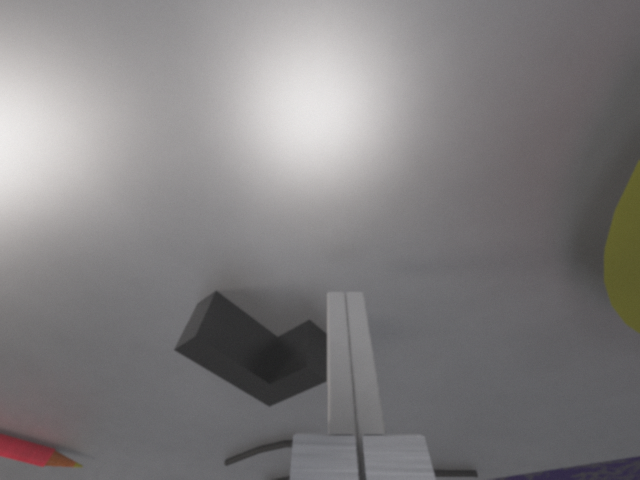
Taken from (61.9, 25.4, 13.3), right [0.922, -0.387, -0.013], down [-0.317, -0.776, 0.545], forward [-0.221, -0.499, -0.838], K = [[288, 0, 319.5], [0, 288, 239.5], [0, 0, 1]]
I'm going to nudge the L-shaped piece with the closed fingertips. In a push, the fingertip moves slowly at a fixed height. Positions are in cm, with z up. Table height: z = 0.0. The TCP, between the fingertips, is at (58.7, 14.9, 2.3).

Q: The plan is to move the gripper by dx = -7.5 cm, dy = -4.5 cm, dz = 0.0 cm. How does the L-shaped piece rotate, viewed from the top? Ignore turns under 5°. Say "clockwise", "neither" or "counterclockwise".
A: clockwise

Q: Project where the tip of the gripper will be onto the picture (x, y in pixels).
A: (261, 376)

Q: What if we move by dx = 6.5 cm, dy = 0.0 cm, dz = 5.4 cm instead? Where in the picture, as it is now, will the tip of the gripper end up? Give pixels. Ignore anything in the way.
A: (550, 367)
